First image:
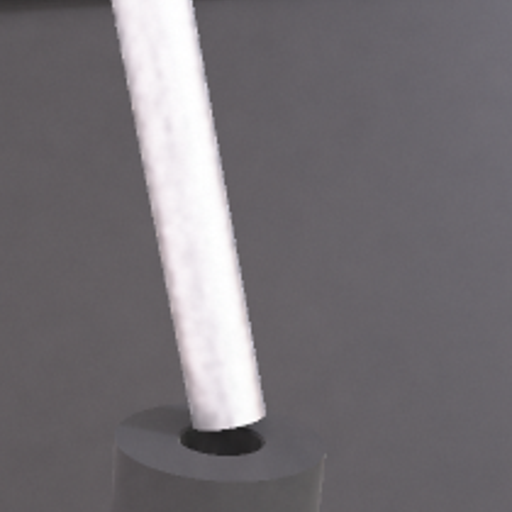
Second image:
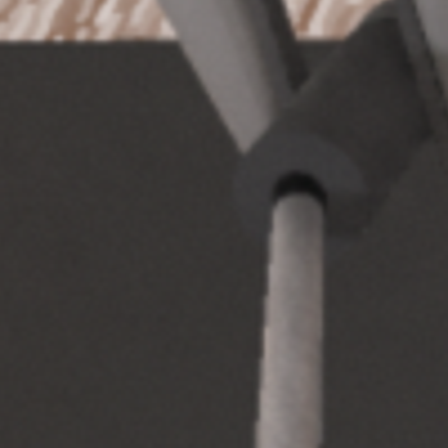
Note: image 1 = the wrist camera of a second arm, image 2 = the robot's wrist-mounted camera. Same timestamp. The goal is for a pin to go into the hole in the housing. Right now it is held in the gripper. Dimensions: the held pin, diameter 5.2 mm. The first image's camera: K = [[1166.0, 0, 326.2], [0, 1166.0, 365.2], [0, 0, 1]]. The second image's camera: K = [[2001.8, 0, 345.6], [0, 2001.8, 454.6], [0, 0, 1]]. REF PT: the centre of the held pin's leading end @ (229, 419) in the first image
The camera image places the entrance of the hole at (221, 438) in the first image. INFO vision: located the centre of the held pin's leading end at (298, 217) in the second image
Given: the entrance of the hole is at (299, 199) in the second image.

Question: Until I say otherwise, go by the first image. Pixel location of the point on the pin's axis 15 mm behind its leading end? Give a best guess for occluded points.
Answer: (190, 209)

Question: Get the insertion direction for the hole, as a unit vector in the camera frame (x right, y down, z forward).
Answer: [-0.10, 0.95, 0.30]

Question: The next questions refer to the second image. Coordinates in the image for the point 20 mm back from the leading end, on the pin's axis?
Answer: (294, 308)

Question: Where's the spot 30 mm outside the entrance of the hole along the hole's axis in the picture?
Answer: (200, 327)

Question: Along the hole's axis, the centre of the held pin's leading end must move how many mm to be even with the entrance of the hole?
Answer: 0.9 mm

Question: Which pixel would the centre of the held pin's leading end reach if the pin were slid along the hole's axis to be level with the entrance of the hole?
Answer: (301, 213)

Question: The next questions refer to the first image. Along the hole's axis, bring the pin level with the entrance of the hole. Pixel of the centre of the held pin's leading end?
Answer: (228, 431)

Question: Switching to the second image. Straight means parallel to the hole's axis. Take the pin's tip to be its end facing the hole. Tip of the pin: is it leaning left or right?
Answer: Left.

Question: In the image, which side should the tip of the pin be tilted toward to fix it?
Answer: Right

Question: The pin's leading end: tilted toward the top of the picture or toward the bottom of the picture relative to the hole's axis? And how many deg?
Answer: up, 1.3°

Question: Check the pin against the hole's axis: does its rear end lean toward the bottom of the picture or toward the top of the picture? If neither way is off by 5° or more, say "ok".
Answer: ok
